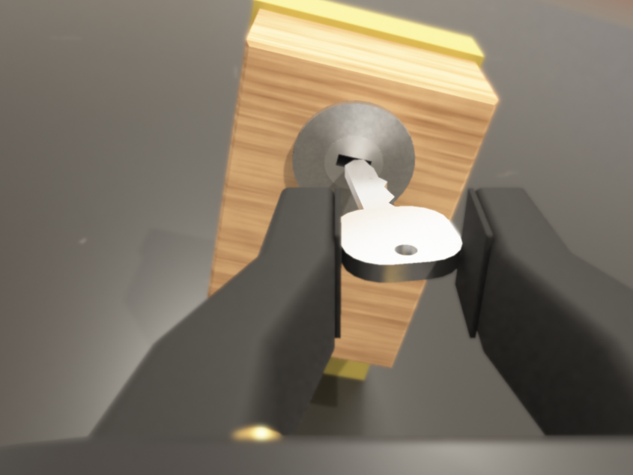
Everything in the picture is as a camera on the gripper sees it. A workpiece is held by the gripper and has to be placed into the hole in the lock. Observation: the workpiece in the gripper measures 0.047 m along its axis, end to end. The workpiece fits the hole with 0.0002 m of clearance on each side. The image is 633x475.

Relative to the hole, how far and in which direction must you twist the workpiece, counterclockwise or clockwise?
Twist it 13° clockwise.
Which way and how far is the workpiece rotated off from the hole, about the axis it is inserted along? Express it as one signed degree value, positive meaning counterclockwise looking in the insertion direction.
+13°
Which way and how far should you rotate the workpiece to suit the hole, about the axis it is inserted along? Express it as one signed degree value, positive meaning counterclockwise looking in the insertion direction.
-13°
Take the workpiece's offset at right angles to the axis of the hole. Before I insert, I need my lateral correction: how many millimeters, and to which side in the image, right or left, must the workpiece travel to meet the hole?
1.1 mm, left
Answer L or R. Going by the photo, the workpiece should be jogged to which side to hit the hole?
L
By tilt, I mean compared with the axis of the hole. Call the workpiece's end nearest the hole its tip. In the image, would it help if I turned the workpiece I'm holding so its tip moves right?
Yes
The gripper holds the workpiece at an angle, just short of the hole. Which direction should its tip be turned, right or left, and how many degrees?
Right, 9 degrees
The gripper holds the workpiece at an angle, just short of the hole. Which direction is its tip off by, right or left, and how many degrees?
Left, 9 degrees
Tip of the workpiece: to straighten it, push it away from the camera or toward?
Toward
